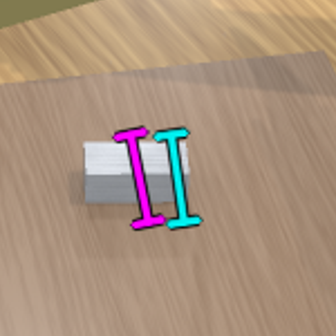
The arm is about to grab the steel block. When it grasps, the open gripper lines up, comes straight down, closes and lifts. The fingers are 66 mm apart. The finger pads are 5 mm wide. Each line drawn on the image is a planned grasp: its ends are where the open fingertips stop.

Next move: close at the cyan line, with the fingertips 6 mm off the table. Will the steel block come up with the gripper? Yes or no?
Yes
